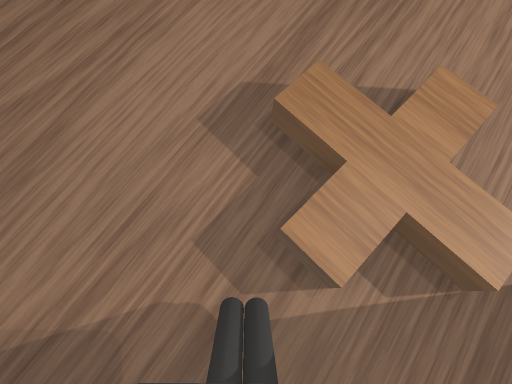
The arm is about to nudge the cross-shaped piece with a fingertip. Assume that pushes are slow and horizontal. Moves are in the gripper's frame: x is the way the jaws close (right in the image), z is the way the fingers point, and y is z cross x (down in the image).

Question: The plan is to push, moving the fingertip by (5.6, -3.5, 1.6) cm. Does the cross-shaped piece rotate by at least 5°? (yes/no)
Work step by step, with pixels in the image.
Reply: The push goes from (243, 321) to (401, 208).
In the image, it goes mostly right.
The center of mass is at (388, 170).
The push's line passes below the center of mass.
Pushing right, below the center of mass, turns it counterclockwise.
Answer: yes
